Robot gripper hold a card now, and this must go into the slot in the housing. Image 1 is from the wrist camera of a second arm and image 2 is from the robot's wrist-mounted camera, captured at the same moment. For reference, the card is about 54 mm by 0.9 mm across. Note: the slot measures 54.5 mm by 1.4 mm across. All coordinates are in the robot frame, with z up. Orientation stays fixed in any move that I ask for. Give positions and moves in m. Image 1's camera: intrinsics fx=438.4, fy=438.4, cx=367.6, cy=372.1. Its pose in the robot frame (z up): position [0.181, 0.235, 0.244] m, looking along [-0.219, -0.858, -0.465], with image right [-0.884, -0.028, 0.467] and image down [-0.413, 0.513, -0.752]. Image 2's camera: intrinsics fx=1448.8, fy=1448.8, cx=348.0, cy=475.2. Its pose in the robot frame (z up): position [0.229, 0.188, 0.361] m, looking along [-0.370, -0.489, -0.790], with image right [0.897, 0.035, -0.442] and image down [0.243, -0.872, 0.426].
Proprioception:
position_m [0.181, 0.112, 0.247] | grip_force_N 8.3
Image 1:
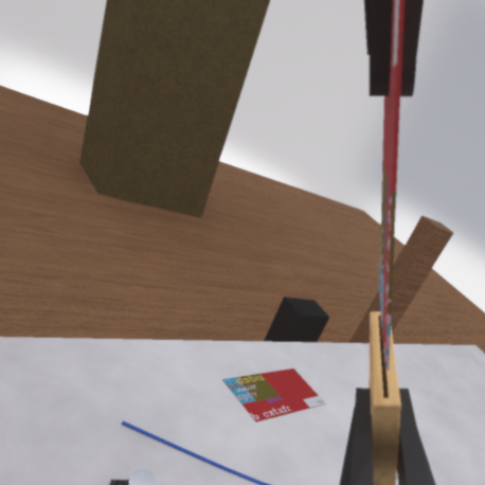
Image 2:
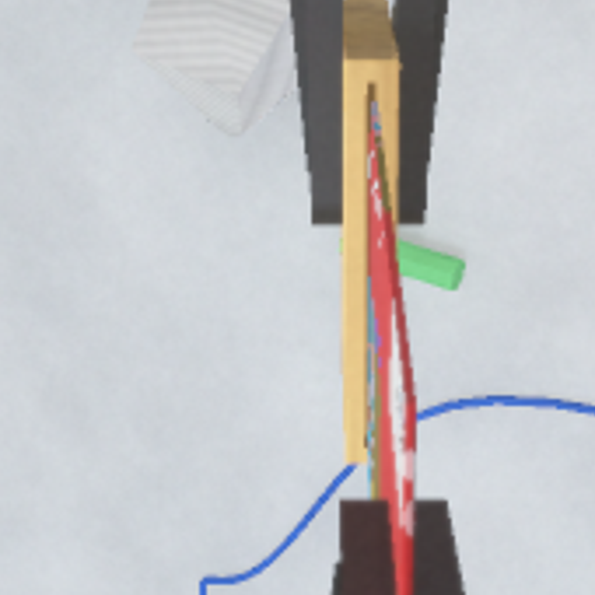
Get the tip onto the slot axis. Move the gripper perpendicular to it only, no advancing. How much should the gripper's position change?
[0.000, 0.000, 0.000]
